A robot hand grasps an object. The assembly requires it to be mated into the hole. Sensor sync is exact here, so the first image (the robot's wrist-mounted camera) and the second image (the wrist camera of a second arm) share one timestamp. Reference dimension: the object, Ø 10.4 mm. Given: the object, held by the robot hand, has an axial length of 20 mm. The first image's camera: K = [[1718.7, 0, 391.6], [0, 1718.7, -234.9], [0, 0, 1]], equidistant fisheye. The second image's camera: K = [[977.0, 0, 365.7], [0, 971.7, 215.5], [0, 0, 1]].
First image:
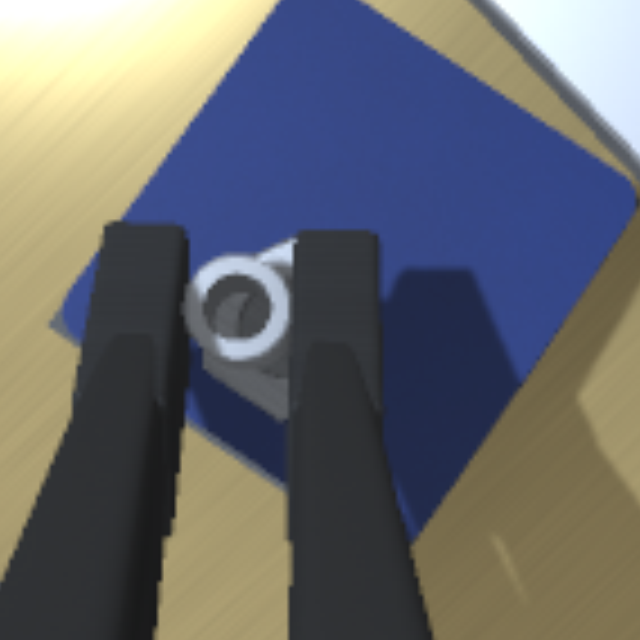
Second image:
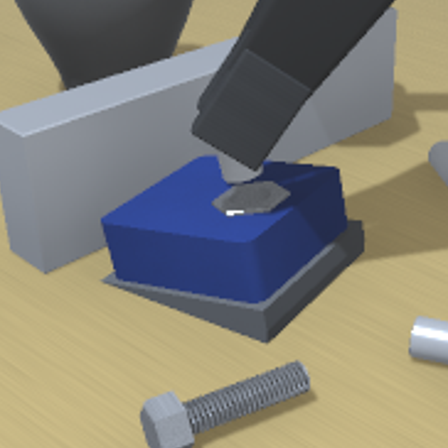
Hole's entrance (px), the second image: [250, 196]
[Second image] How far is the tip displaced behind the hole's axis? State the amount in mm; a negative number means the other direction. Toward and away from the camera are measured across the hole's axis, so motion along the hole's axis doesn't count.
-4.4
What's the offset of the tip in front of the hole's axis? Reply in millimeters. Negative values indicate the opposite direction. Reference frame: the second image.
+4.4
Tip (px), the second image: [242, 174]
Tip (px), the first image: [245, 322]
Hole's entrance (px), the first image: [288, 328]
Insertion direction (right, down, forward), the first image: [-0.05, 0.34, 0.94]
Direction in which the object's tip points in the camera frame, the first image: [-0.04, 0.39, 0.92]
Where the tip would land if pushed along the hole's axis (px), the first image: [248, 324]
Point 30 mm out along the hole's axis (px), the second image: [229, 90]
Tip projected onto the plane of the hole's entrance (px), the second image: [248, 202]
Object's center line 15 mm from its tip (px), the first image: [239, 311]
